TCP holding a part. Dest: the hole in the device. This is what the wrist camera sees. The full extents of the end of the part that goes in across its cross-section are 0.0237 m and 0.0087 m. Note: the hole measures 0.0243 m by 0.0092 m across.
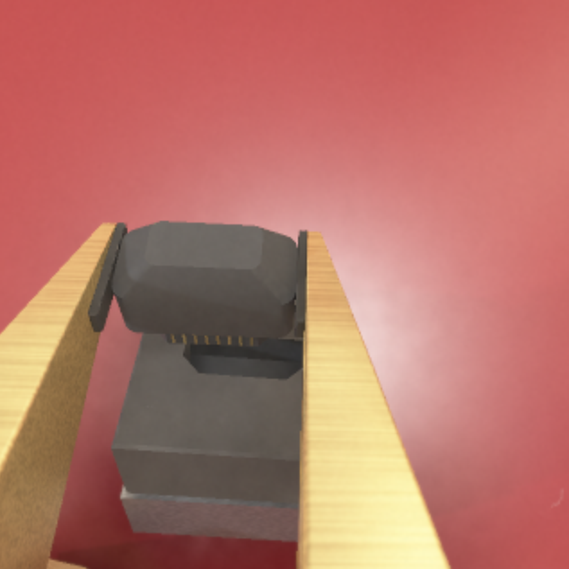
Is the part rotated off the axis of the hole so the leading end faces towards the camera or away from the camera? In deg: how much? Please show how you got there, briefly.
Leading end at (215, 324)
20 mm back along its center line: (208, 267)
If it were straight, that would be at (211, 256)
The difference has a component of 10.3 px towards the camera
At about 4.61 px/mm, that's 10.3 / 4.61 = 2.2 mm
Its back end leans asin(2.2 / 20) = 6° that way, so its leading end points away from the camera
=> 6° away
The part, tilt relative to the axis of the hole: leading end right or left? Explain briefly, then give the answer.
Leading end at (215, 324)
20 mm back along its center line: (208, 267)
If it were straight, that would be at (211, 256)
The difference has a component of 3.3 px left
At about 6.13 px/mm, that's 3.3 / 6.13 = 0.5 mm
Its back end leans asin(0.5 / 20) = 1° that way, so its leading end points right
=> Right
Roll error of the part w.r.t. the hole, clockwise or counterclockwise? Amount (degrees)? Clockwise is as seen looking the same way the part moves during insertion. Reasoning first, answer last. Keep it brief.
Across its leading end, its midline runs from (152, 322) to (278, 326)
Matched to the hole, that would run from (152, 319) to (278, 329)
So it's rolled about 2° counterclockwise
=> 2° counterclockwise
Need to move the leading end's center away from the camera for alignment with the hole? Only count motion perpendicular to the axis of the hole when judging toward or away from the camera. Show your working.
Leading end at (215, 324), hole at (245, 355)
Gap along the axis ≈ 7.8 mm
Pushed straight in, it lands at (217, 347)
Its miss has a component of 10.7 px away from the camera
Scale that way ≈ 4.34 px/mm
Offset = 10.7 / 4.34 = 2.5 mm
=> No
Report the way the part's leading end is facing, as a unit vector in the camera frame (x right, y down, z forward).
[-0.09, 0.59, 0.80]
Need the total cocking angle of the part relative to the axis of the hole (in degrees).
7
